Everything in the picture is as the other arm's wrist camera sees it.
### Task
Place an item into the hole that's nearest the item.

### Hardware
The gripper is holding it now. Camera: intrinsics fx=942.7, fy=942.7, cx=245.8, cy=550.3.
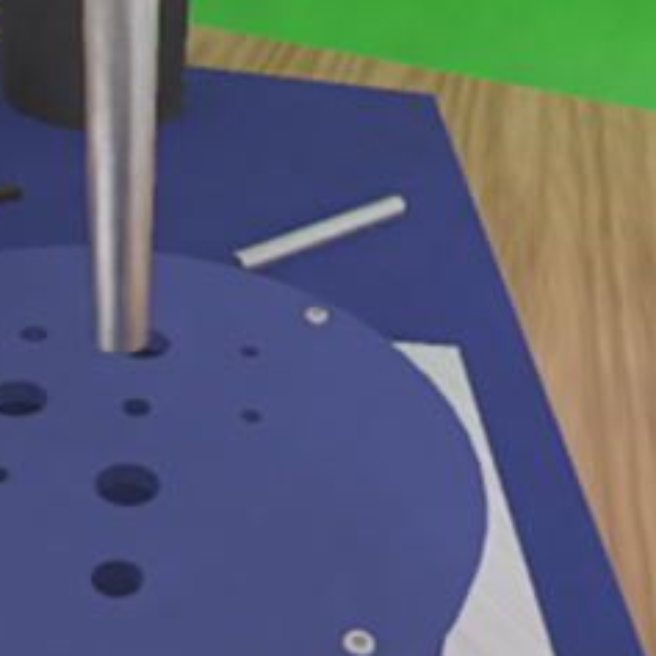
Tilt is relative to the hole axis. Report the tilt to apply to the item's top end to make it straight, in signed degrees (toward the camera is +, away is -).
+2°
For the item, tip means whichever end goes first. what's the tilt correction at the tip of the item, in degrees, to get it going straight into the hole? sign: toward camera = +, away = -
-2°
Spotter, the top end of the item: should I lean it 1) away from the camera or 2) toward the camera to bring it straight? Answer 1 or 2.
2
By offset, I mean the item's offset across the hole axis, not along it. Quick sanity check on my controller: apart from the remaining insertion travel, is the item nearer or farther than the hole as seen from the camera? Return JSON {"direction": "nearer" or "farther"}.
{"direction": "farther"}
